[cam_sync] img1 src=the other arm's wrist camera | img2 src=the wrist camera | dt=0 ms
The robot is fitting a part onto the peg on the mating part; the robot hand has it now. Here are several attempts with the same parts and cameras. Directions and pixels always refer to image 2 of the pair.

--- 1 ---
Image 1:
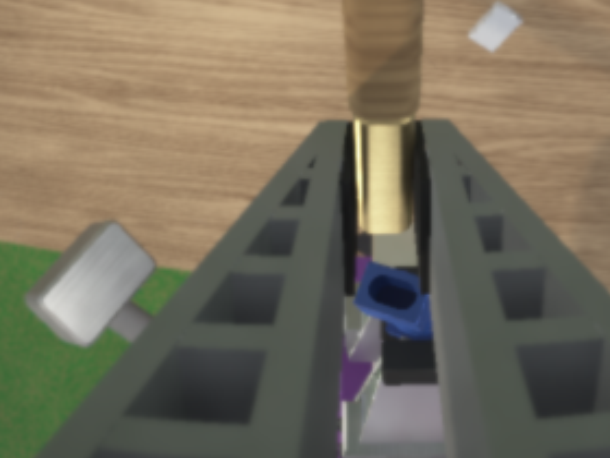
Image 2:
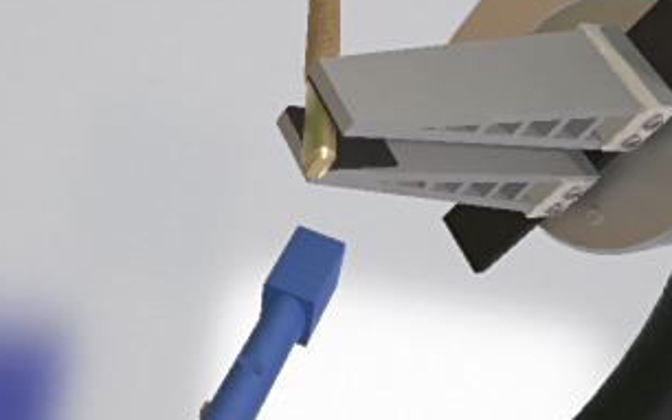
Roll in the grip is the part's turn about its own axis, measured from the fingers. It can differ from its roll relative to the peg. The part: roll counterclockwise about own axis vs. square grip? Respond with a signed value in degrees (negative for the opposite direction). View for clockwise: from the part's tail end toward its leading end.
+23
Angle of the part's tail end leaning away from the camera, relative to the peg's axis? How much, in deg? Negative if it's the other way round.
-3
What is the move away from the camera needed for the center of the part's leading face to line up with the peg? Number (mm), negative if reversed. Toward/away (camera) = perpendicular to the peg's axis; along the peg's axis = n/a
-2
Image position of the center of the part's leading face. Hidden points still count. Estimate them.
[318, 256]
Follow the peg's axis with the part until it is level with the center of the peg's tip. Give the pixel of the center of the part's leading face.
[321, 173]
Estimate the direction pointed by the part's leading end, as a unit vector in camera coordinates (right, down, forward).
[0.35, -0.63, 0.69]

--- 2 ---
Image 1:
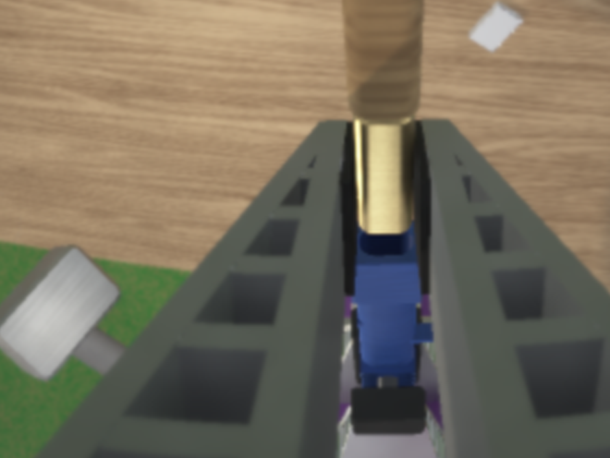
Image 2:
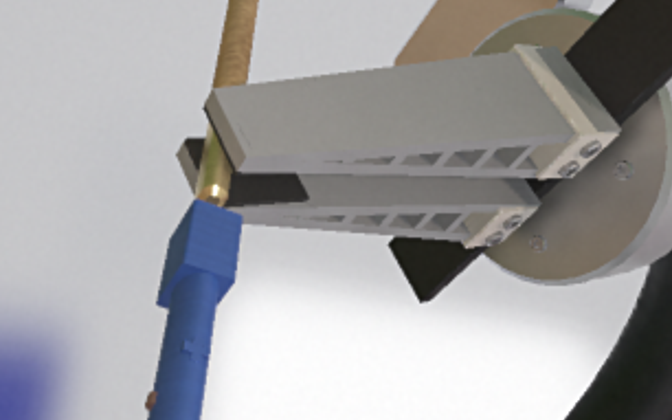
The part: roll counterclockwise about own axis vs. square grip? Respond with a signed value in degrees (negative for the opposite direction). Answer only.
0
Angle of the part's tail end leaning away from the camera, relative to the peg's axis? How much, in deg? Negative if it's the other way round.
0
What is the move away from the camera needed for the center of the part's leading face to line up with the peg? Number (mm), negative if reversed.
0
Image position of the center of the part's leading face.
[205, 227]
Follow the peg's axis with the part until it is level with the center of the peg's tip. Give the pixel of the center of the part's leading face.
[209, 206]
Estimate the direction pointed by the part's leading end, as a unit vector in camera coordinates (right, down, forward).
[0.00, -0.72, 0.69]

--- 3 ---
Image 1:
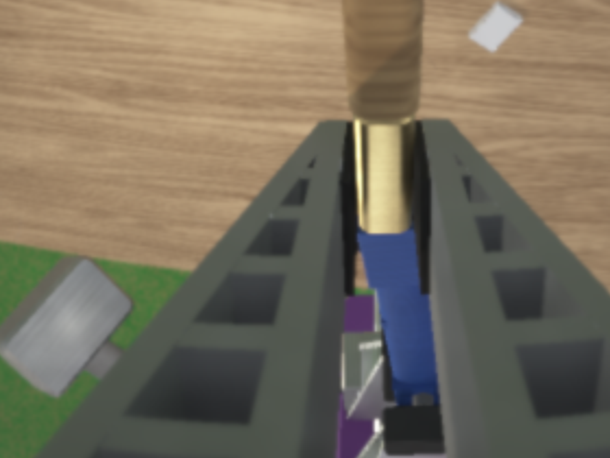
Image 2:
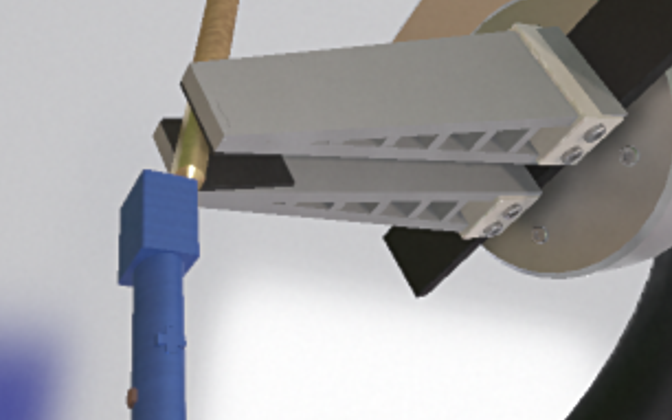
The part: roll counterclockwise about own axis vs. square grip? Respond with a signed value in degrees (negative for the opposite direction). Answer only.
-1
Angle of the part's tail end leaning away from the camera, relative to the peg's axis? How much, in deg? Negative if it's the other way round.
+9
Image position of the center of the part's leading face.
[157, 193]
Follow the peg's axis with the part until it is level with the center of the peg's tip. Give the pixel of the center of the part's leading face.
[159, 186]
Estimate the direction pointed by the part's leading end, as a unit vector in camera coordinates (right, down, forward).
[-0.13, -0.84, 0.53]
